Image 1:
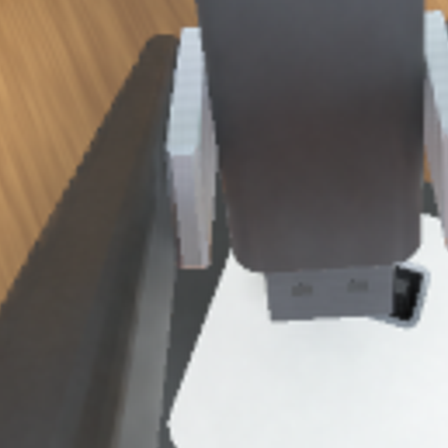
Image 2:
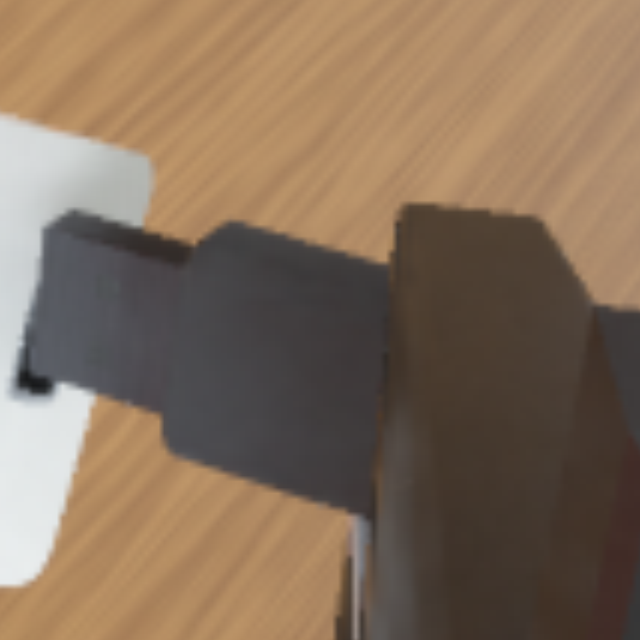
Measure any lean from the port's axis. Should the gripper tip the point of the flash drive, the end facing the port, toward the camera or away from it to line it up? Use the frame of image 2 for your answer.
Away from it

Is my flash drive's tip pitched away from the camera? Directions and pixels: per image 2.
No.

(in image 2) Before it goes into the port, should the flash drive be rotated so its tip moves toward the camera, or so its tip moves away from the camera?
It should be rotated so its tip moves away from the camera.

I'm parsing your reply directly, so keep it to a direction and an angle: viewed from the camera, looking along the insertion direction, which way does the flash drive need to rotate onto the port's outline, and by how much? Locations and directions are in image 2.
clockwise 22.1°

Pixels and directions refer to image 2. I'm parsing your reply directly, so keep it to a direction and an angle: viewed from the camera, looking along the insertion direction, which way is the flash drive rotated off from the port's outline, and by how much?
counterclockwise 22.1°

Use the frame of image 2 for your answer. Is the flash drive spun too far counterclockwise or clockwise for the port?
Counterclockwise

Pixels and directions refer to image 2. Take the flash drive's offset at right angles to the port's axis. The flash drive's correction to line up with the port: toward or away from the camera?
Away

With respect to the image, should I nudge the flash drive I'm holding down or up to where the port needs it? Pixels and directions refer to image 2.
down

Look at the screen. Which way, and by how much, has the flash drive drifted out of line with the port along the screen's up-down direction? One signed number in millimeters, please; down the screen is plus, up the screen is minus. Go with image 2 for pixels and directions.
-1.5 mm
